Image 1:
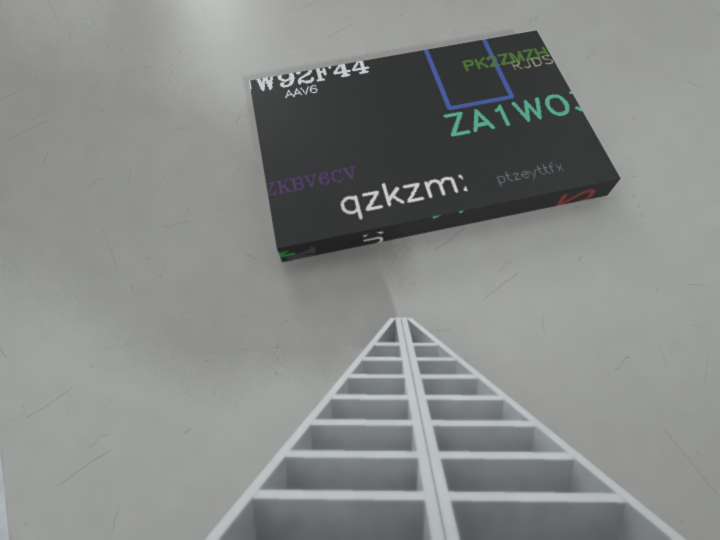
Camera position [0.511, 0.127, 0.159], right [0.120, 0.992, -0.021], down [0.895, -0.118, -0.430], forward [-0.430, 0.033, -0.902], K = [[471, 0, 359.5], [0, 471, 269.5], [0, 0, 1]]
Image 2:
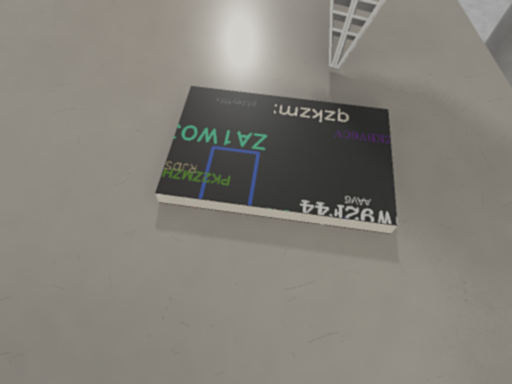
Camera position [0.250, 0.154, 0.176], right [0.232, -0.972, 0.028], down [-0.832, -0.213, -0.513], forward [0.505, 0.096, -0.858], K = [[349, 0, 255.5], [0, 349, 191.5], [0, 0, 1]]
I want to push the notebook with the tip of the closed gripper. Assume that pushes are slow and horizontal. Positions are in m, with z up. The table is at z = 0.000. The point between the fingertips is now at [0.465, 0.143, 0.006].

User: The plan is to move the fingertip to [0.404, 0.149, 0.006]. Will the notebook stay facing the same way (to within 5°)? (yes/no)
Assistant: no
